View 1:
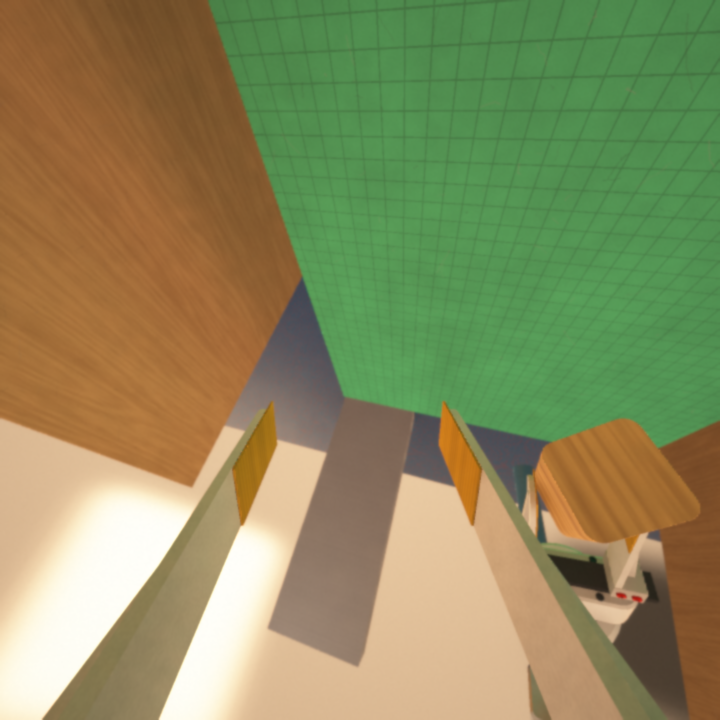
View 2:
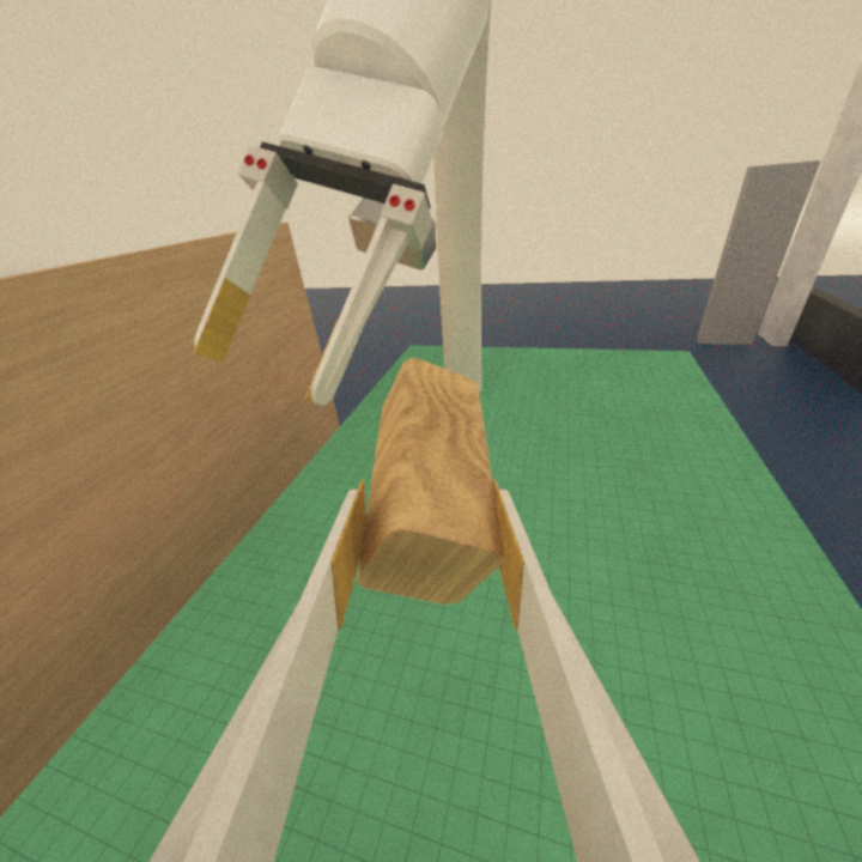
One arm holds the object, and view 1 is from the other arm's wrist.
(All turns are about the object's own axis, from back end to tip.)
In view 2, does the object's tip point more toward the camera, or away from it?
away
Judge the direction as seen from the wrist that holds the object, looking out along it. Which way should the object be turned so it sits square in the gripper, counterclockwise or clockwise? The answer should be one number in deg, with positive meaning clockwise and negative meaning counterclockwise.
-24
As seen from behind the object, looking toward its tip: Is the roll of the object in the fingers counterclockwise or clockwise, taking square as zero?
clockwise
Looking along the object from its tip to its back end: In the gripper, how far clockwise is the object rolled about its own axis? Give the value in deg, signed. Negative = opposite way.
-24
